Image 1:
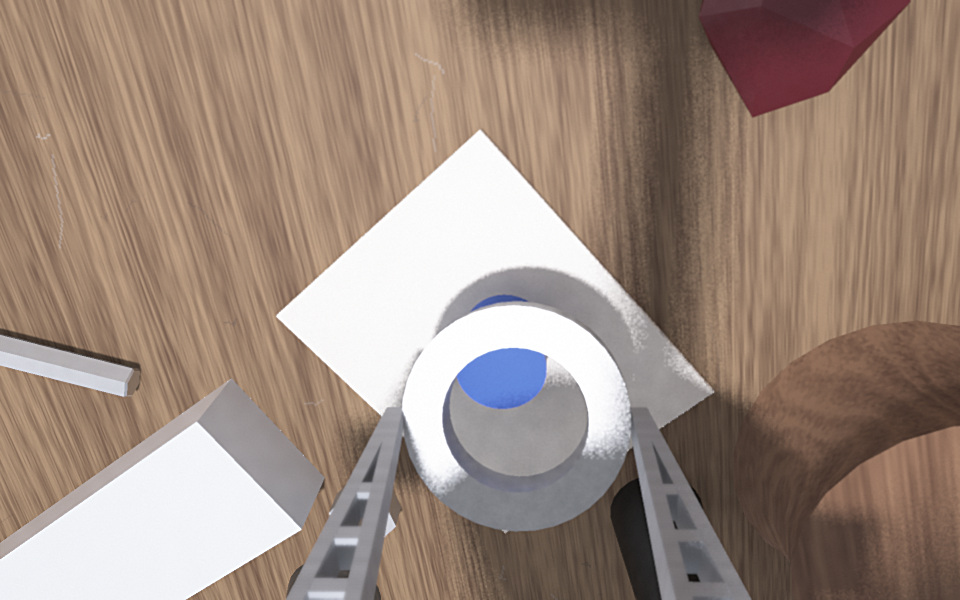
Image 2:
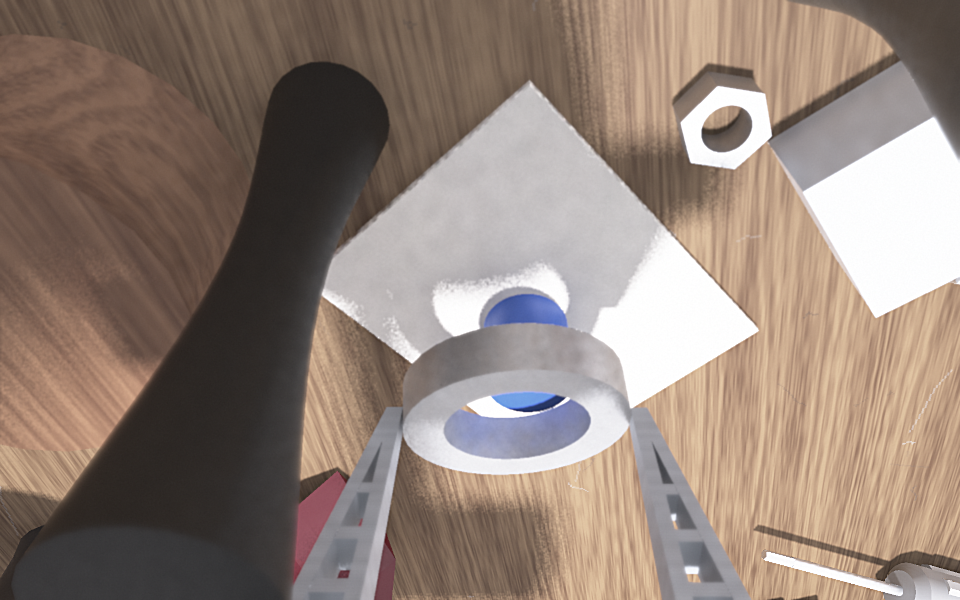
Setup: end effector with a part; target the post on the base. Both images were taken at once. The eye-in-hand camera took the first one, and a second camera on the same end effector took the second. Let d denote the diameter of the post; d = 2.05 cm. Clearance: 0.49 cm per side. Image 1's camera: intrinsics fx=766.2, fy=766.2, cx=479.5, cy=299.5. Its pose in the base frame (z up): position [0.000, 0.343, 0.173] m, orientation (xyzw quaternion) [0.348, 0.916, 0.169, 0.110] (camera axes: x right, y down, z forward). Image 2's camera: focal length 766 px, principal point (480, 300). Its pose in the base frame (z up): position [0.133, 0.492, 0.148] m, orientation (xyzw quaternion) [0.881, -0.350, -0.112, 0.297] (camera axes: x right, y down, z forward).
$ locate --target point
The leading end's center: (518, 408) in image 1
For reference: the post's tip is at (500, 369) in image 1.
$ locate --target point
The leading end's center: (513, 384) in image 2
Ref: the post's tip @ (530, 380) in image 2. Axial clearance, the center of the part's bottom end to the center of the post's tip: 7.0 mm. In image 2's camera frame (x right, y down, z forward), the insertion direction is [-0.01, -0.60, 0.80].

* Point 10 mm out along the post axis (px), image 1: (498, 391)
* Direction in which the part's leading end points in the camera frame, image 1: [0.12, -0.10, 0.99]
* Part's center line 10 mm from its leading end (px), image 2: (517, 426)
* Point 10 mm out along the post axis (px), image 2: (533, 412)
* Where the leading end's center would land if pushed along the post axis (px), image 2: (511, 362)
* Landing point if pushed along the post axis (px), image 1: (519, 392)

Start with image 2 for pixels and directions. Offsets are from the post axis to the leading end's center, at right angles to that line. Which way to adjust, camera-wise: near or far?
Far.

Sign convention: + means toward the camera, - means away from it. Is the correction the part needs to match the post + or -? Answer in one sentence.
The correction is -.

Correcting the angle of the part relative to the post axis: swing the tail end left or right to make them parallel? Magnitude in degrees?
Left, 1 deg

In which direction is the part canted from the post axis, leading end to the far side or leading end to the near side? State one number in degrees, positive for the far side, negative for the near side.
-17

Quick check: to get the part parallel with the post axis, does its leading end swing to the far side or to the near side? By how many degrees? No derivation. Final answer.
Far side, 17 deg

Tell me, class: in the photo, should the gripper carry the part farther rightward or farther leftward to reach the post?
It should carry it farther rightward.

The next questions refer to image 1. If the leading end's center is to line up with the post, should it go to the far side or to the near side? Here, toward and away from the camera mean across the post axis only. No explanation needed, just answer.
Near side

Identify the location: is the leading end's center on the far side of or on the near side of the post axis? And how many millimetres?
Far side, 5.3 mm
